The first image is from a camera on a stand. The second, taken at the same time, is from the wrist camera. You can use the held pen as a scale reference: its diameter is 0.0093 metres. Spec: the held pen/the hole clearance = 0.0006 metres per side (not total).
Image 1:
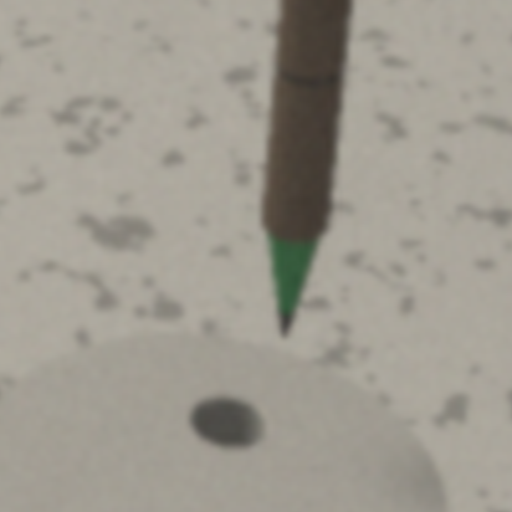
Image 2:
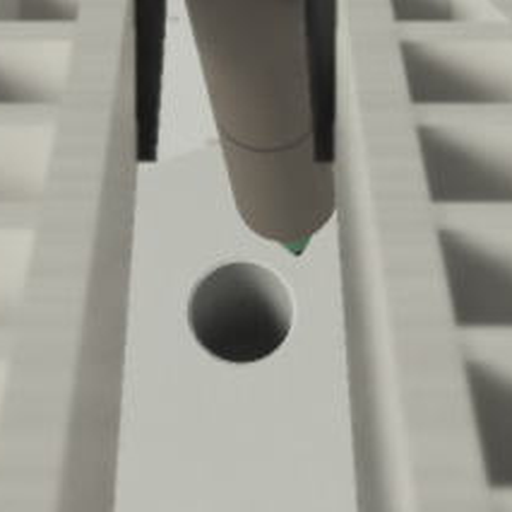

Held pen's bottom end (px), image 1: (284, 335)
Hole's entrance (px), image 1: (230, 421)
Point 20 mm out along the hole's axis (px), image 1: (249, 310)
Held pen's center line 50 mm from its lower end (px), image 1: (314, 23)
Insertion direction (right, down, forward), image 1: [-0.11, 0.73, 0.68]
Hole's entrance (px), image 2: (241, 311)
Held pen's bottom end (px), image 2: (297, 251)
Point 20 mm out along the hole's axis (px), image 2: (242, 255)
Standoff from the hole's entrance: 18 mm
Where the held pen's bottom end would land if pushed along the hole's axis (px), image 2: (293, 301)
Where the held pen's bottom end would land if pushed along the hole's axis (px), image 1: (266, 434)

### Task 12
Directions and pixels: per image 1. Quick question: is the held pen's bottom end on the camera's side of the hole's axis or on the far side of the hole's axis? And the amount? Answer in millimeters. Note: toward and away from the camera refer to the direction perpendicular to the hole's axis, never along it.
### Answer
Camera's side, 1 mm

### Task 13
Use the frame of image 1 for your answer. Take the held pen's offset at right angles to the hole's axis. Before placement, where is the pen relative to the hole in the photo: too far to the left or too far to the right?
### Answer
It's too far to the right.

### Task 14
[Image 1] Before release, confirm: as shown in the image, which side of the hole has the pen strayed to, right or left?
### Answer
Right

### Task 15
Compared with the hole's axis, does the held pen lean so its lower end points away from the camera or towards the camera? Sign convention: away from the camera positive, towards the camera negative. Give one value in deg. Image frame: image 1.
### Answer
-2

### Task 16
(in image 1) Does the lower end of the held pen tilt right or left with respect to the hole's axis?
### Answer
Right

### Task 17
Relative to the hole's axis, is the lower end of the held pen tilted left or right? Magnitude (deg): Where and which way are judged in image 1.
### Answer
Right, 4°

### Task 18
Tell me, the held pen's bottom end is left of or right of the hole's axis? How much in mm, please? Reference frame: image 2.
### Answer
Right, 5 mm

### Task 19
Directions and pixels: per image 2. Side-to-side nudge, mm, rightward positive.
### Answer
-5 mm
